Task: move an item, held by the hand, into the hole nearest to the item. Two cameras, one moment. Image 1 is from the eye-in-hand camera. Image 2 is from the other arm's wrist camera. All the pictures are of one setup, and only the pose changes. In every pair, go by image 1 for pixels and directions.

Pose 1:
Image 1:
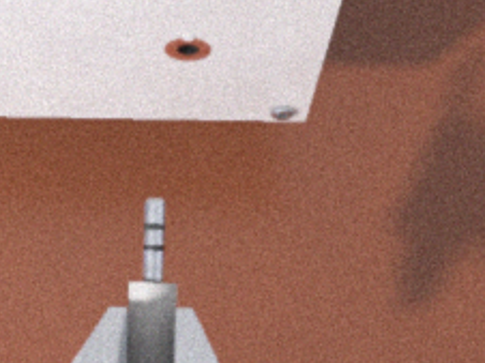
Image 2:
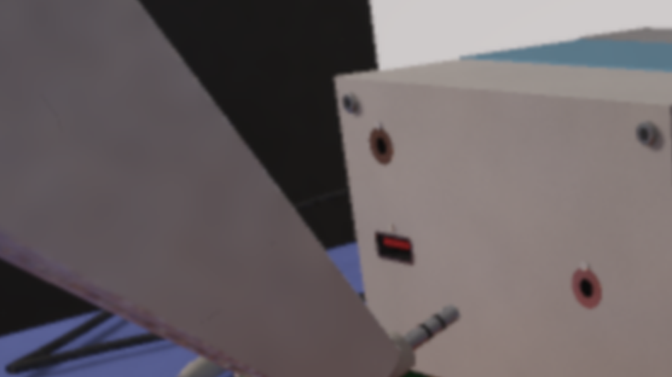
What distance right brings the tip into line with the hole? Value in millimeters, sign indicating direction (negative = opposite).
5.2
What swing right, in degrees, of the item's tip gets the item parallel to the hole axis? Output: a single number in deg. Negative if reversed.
-1
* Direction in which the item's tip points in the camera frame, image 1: [0.03, -0.99, 0.10]

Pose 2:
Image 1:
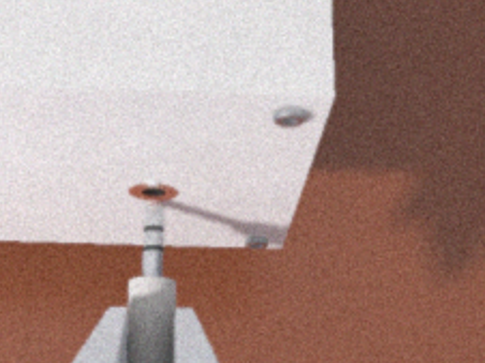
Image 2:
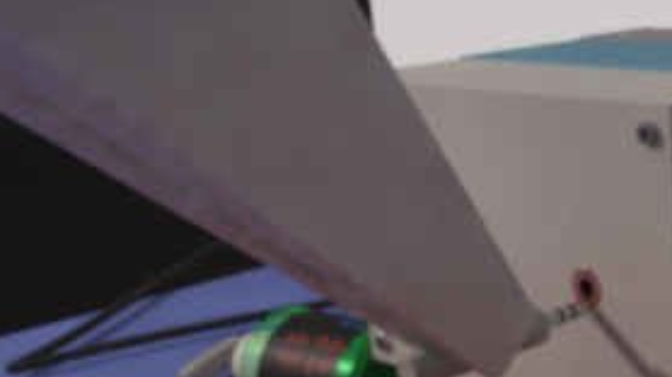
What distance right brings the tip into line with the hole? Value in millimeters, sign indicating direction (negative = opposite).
-0.3
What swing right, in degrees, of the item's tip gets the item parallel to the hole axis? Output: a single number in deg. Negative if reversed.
1
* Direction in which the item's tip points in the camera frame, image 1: [0.01, -0.93, 0.37]

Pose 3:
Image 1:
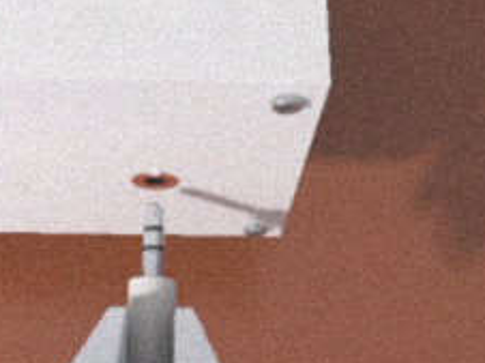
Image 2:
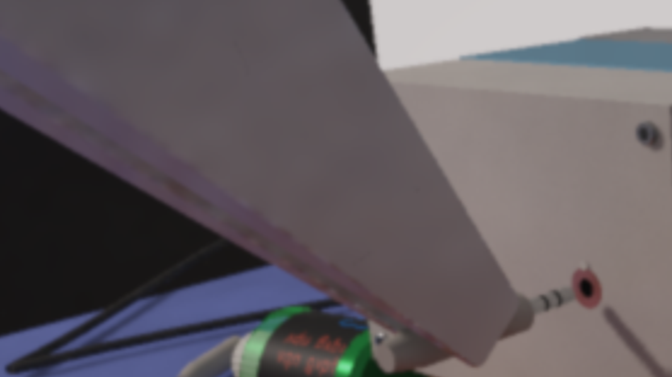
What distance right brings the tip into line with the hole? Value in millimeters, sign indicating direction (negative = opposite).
0.0
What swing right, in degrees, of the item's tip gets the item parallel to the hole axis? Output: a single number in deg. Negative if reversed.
0
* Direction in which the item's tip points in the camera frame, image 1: [0.01, -0.93, 0.37]

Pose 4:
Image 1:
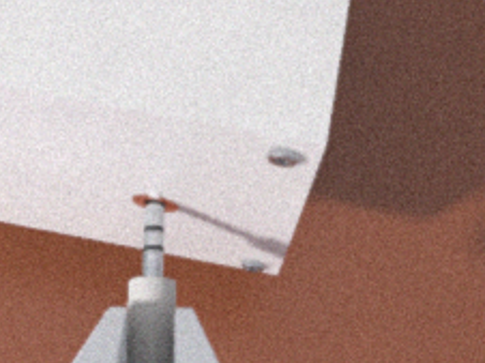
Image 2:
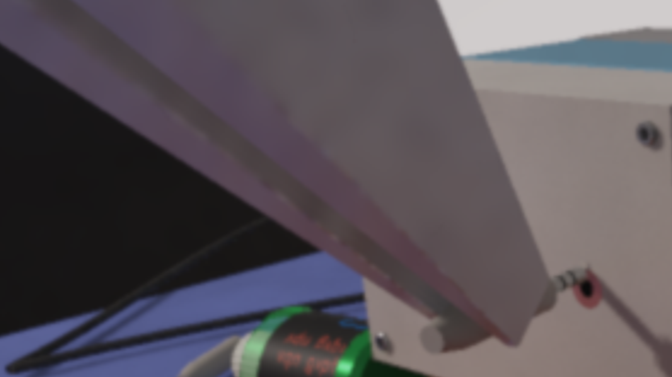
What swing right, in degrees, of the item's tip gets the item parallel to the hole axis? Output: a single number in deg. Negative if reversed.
10
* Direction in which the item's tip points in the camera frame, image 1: [0.01, -0.93, 0.37]
